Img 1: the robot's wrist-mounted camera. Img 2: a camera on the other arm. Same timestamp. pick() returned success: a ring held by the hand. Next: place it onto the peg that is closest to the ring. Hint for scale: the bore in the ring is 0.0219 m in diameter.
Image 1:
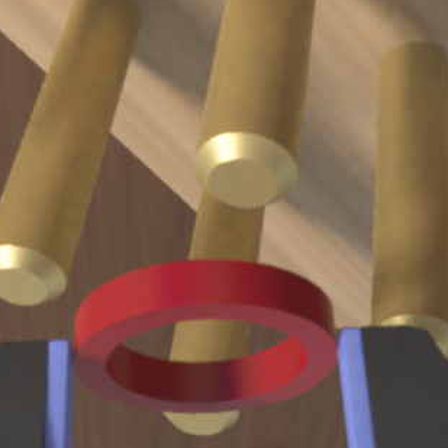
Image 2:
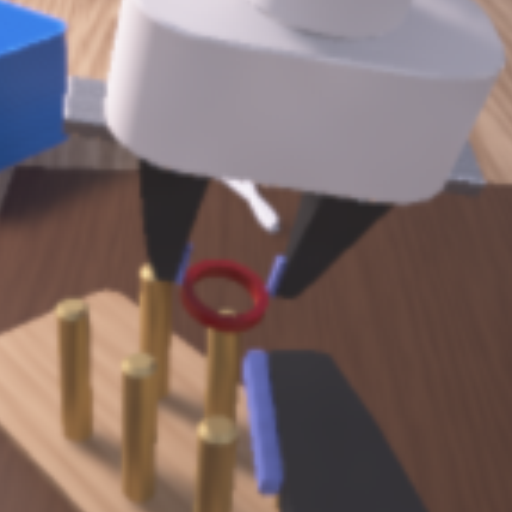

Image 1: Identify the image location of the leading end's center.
[205, 321]

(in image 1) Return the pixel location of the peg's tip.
[243, 183]

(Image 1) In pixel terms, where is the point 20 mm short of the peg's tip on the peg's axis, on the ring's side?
[221, 326]

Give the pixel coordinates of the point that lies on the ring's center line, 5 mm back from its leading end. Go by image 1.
[206, 362]

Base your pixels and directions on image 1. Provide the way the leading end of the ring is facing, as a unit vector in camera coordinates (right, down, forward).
[-0.05, -0.85, 0.53]

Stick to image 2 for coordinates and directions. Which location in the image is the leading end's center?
[222, 300]

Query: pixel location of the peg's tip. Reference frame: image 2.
[226, 316]

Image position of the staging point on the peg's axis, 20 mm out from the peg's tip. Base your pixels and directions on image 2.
[229, 268]

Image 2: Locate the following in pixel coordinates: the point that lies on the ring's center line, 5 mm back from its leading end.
[225, 290]

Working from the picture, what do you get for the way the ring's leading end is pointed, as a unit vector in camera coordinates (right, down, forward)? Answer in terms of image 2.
[-0.16, 0.72, 0.67]

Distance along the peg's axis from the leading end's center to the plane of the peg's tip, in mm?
13 mm

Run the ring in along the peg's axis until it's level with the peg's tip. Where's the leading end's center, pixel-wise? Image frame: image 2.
[220, 332]

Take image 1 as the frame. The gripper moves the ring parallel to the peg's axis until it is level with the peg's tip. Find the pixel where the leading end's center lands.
[219, 232]

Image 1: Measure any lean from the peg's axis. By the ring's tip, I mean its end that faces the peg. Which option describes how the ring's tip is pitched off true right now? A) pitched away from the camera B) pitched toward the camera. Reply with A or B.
B

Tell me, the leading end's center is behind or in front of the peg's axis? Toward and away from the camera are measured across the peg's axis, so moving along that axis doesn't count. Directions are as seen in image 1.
behind

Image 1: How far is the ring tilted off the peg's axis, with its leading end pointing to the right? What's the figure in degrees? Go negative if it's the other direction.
-10

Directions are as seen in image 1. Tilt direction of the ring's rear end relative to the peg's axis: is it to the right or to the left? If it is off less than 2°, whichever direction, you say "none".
right

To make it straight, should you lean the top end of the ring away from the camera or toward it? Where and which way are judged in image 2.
away

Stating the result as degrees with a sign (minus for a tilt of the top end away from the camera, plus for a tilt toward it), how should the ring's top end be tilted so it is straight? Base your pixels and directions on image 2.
-9°
